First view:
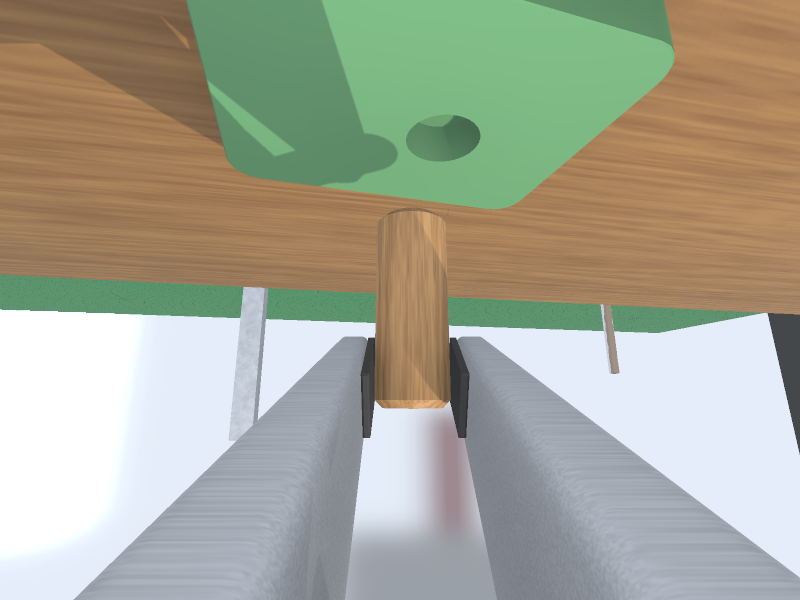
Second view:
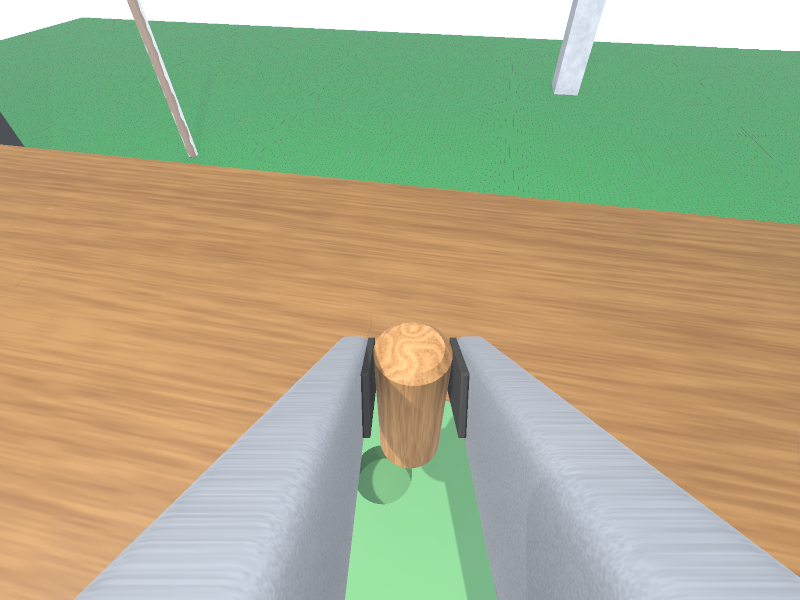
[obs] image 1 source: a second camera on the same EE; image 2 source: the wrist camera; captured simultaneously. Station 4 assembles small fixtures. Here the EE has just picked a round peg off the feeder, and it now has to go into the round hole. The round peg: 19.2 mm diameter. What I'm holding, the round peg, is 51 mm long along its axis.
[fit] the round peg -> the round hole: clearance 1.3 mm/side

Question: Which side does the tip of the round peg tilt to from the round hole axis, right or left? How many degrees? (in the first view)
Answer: 0.0 degrees

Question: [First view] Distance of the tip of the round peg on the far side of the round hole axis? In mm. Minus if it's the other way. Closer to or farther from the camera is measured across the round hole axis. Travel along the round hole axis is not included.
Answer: 0.0
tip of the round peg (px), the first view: x=411, y=220
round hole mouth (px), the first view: x=442, y=140
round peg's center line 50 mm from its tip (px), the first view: x=412, y=403
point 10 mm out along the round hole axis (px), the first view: x=443, y=170
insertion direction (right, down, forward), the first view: [0.00, -0.97, 0.24]
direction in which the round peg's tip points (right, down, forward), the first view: [0.00, -0.97, 0.24]
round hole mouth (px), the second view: x=383, y=473
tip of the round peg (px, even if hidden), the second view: x=409, y=441
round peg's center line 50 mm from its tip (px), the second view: x=413, y=349
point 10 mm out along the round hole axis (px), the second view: x=382, y=462
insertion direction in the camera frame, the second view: [0.00, 0.70, 0.71]
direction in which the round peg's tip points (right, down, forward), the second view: [0.00, 0.70, 0.71]
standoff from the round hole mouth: 25.1 mm
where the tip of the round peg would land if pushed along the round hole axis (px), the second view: x=408, y=471
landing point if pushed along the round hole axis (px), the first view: x=410, y=141

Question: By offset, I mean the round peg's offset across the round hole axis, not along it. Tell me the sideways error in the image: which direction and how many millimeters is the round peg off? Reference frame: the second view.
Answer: Right, 9.5 mm

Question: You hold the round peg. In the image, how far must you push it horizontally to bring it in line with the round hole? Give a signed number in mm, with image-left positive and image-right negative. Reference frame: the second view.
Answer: +9.5 mm

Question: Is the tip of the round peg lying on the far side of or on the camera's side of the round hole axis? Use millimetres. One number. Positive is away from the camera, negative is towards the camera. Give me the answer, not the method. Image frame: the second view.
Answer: 0.5
